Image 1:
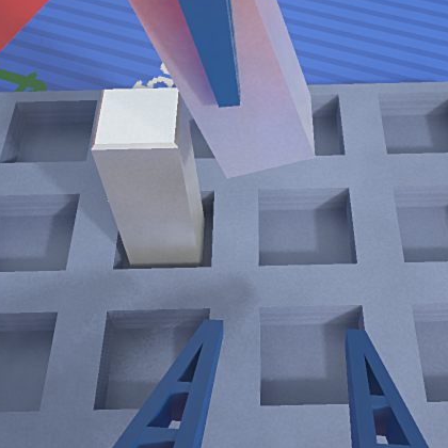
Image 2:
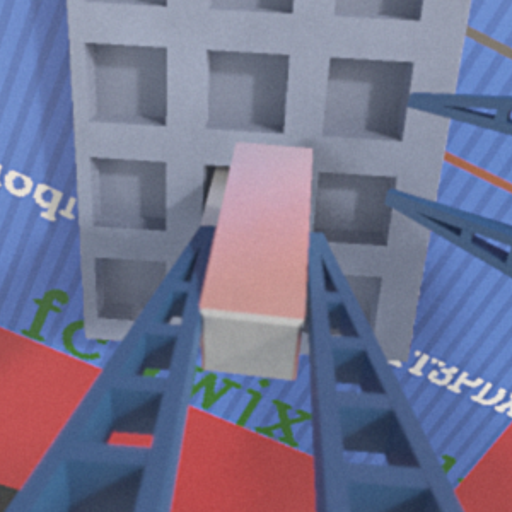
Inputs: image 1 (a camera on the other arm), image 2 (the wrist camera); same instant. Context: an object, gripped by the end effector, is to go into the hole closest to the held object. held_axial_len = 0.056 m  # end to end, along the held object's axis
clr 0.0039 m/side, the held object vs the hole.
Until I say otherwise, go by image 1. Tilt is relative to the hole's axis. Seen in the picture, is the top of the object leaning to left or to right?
left
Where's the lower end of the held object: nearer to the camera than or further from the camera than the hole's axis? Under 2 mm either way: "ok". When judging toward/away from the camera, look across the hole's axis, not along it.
nearer
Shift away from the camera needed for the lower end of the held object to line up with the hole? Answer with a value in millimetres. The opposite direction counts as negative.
10.7
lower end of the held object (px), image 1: (271, 139)
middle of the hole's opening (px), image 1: (305, 225)
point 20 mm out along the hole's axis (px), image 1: (307, 180)
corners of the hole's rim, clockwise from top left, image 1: (257, 189), (348, 187), (357, 263), (258, 266)
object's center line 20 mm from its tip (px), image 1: (240, 70)
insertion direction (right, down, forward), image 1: [0.01, 0.57, 0.82]
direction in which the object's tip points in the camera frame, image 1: [0.31, 0.58, 0.75]
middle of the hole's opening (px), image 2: (246, 92)
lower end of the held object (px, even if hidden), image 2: (272, 172)
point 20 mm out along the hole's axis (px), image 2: (242, 108)
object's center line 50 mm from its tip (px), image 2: (252, 324)
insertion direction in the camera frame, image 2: [0.05, -0.35, 0.94]
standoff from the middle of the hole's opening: 47.0 mm
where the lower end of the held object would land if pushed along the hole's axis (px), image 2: (274, 121)
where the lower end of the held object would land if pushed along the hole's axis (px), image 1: (273, 254)
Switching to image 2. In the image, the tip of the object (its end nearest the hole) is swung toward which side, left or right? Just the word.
right
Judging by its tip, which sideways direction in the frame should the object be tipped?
Left
